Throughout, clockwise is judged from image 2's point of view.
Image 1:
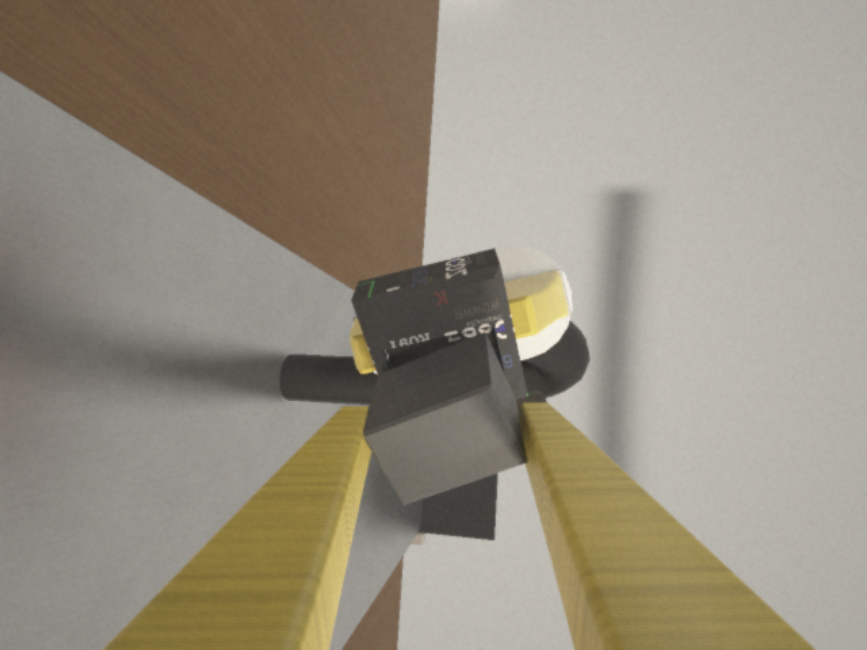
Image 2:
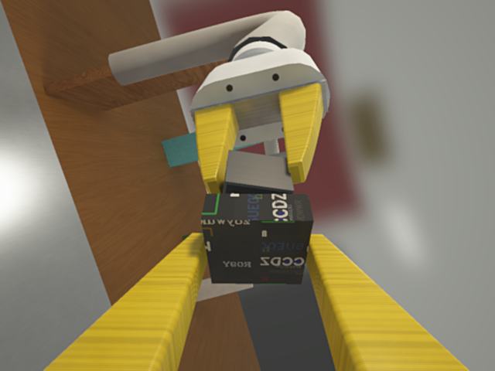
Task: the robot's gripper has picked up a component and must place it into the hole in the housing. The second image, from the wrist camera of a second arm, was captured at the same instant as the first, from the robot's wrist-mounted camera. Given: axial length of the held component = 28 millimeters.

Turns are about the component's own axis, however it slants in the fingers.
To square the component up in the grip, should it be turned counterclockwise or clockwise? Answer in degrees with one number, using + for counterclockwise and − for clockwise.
+23
